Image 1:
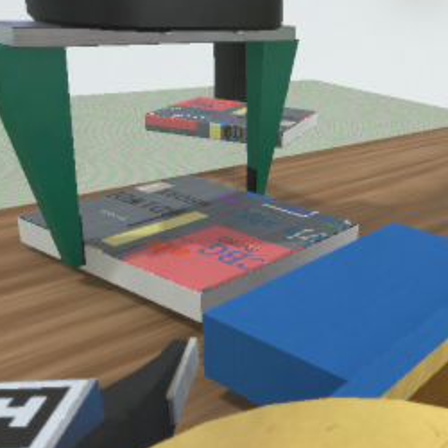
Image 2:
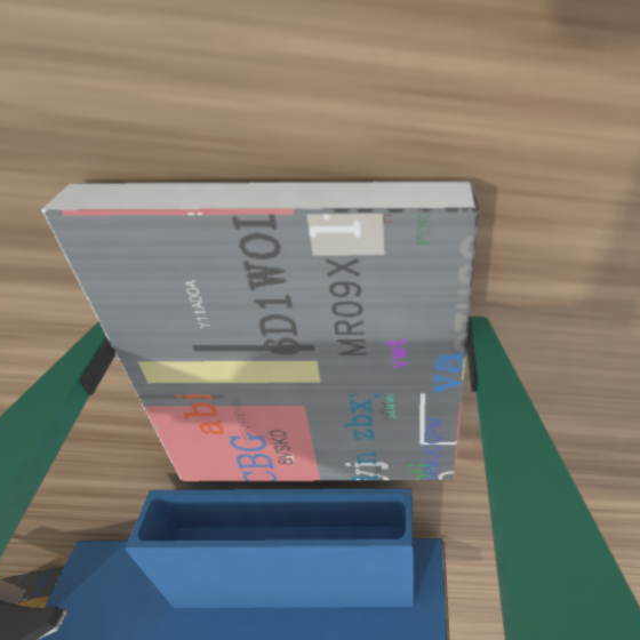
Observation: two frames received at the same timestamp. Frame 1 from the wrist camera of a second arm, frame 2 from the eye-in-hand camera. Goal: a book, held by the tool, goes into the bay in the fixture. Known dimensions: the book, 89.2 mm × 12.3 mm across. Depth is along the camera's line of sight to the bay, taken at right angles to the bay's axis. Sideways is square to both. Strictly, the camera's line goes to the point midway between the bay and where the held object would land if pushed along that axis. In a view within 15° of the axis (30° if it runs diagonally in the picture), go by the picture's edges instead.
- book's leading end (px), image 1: (291, 266)
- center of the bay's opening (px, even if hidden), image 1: (313, 286)
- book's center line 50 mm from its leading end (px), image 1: (198, 233)
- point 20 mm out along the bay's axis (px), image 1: (267, 268)
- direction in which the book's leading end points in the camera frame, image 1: [0.83, 0.27, -0.49]
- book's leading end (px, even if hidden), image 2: (320, 463)
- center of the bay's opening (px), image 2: (274, 516)
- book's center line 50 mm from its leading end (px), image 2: (300, 364)
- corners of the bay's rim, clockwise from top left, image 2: (152, 495), (405, 494), (405, 539), (134, 541)
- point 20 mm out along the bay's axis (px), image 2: (264, 488)
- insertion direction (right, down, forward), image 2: [0.01, 0.80, 0.60]
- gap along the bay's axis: 23.8 mm
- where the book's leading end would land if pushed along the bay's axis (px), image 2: (327, 497)
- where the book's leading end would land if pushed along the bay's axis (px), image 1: (343, 286)
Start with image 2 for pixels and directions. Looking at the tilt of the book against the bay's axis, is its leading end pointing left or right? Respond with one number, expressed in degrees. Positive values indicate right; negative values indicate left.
-1
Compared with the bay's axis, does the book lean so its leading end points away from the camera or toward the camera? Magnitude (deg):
toward, 1°
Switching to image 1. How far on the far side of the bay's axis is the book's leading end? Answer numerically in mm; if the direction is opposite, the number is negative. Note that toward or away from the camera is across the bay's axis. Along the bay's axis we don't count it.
18.6
